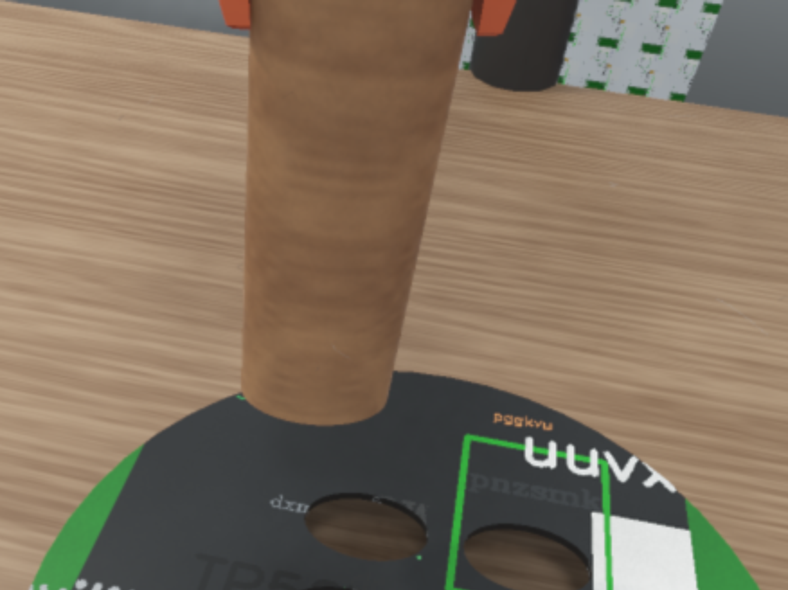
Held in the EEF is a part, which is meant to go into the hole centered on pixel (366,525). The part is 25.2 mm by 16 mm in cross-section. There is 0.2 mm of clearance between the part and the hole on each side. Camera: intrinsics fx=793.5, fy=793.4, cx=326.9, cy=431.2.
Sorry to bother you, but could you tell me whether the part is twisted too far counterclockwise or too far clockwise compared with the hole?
Counterclockwise

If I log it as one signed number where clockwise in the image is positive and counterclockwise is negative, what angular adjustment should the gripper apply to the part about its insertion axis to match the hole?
11°

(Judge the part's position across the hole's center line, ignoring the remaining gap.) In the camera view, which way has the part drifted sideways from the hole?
To the left

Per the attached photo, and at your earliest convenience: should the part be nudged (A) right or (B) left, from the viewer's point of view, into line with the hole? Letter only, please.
A

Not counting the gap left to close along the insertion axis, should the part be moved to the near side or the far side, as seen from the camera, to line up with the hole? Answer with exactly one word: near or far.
near

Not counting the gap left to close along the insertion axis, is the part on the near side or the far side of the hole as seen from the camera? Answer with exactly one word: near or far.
far

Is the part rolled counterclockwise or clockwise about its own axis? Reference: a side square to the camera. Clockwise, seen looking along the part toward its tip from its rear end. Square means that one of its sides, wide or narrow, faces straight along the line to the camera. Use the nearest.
Counterclockwise

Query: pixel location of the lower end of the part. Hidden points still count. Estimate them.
[314, 390]

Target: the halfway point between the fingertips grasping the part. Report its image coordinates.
[363, 22]

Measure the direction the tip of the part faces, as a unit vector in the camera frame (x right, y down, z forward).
[-0.10, 0.67, 0.73]

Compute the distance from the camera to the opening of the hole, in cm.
16.3 cm

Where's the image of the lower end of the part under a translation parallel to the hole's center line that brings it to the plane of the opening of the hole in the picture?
[307, 516]

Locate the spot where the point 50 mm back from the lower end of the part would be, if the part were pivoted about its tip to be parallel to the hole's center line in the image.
[331, 106]
